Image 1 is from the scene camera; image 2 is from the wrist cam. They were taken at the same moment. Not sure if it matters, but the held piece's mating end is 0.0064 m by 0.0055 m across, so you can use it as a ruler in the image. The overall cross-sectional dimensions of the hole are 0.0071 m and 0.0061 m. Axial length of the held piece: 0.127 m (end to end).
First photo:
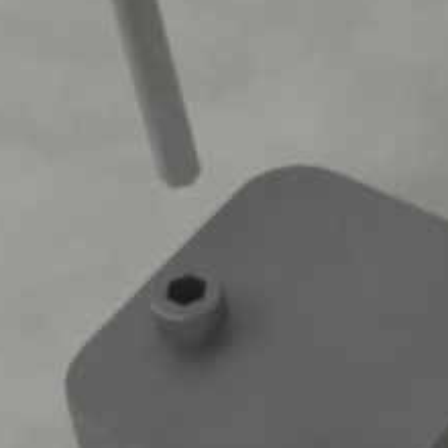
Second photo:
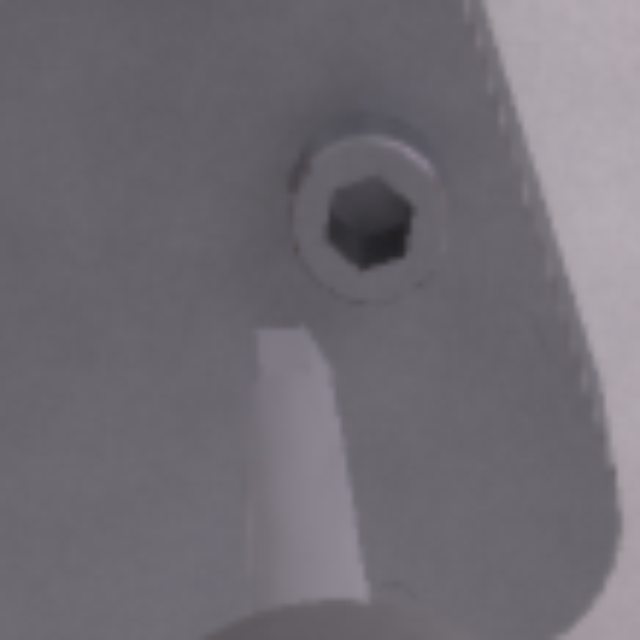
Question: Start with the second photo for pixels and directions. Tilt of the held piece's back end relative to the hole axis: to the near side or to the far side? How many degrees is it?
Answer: 1° to the near side

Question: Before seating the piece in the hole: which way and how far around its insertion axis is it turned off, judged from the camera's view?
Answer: clockwise 18°

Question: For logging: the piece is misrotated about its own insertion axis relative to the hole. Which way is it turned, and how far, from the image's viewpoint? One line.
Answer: clockwise 18 degrees

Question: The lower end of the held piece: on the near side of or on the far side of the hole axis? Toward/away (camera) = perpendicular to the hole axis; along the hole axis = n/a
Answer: Far side

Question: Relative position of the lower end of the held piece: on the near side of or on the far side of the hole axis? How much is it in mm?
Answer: 0.8 mm to the far side
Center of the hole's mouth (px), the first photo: (186, 290)
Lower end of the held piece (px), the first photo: (180, 176)
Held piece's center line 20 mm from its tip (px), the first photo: (153, 74)
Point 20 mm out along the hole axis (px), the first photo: (167, 201)
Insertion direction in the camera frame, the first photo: [0.05, 0.72, 0.69]
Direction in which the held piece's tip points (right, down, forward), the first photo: [0.11, 0.75, 0.66]
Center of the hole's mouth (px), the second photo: (369, 223)
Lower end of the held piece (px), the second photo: (282, 369)
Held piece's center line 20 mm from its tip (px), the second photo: (295, 479)
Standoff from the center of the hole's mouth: 29.3 mm
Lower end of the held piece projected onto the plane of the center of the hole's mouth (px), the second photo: (293, 228)
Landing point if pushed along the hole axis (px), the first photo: (207, 309)

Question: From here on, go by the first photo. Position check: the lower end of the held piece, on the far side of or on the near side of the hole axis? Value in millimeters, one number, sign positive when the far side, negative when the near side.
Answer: -5.0
